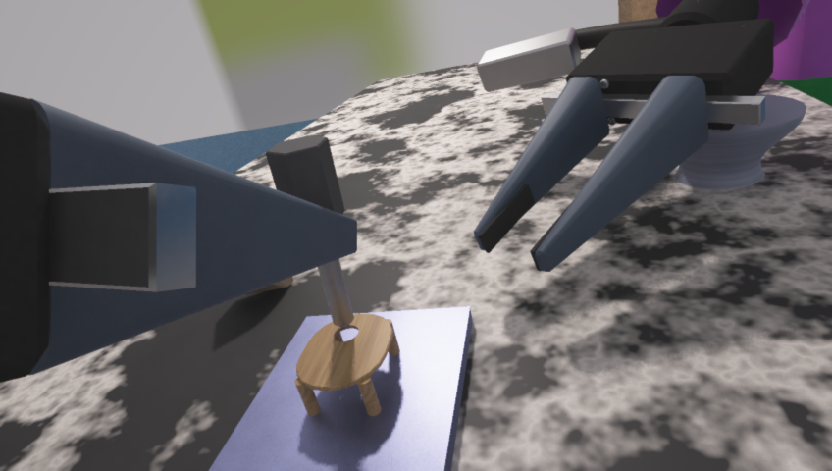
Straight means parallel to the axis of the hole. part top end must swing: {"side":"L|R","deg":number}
{"side":"L","deg":3}
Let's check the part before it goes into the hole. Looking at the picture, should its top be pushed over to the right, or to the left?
Left
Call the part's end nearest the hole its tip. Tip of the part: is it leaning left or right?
Left.
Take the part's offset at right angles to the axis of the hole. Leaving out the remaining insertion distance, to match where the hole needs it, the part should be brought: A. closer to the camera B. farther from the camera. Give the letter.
A
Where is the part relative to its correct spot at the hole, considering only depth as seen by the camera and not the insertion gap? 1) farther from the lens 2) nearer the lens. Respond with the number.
1
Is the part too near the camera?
No
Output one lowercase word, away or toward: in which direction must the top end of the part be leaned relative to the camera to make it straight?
away
